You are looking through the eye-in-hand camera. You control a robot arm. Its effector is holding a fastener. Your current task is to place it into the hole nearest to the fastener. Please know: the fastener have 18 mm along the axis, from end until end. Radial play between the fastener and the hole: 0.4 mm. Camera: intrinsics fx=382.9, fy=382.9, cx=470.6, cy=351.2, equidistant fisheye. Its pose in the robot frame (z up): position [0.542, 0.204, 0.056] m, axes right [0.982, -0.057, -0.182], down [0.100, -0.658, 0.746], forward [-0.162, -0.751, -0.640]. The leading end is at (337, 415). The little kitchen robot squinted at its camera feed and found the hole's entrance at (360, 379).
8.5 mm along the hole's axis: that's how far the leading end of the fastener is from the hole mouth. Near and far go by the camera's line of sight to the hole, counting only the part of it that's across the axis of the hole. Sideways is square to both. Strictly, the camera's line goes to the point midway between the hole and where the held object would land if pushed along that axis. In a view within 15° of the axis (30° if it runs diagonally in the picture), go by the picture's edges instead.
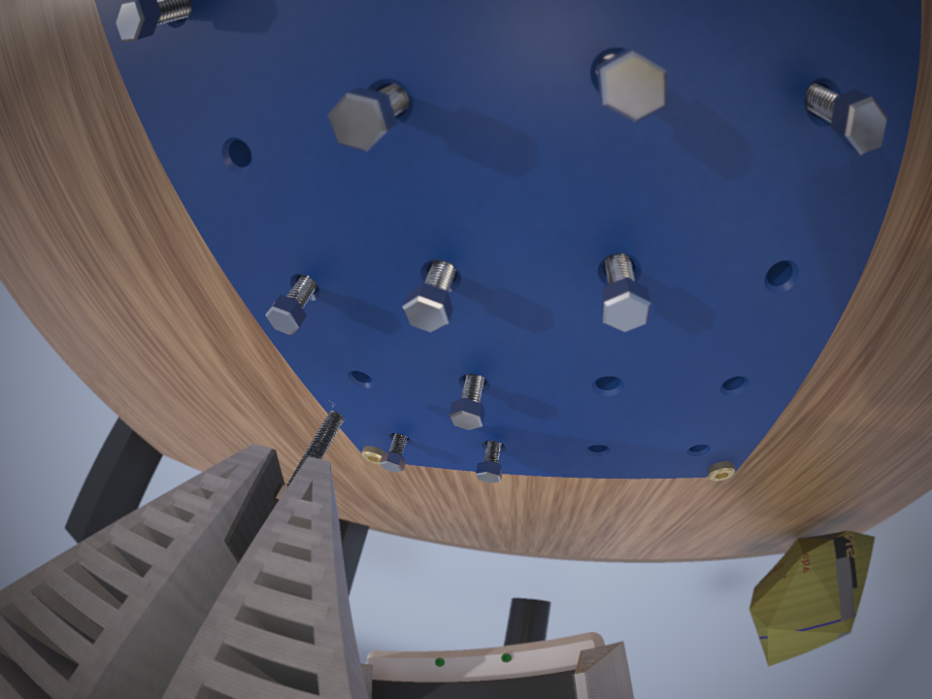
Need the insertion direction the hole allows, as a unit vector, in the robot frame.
[0.00, 0.00, -1.00]
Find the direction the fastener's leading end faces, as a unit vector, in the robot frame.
[0.13, -0.02, -0.99]
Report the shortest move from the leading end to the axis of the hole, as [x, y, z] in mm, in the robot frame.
[0.8, -1.1, 0.0]
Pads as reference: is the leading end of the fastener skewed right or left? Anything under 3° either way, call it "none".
right
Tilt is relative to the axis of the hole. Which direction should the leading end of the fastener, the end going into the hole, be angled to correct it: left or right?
left
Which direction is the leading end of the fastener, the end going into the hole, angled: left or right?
right
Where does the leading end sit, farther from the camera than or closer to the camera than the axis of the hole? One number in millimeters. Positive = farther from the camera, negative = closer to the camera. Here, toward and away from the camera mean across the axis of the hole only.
-0.5
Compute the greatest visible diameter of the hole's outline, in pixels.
21
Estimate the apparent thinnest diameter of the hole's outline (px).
11
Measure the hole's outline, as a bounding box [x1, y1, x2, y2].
[350, 372, 370, 385]
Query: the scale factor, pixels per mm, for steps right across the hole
5.5
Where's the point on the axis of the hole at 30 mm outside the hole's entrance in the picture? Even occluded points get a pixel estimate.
(297, 539)
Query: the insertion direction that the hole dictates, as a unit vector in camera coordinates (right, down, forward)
[0.18, -0.75, 0.64]
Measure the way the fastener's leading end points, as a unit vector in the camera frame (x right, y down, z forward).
[0.31, -0.71, 0.63]
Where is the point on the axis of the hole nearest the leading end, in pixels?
(343, 419)
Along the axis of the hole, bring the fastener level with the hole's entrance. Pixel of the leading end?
(354, 375)
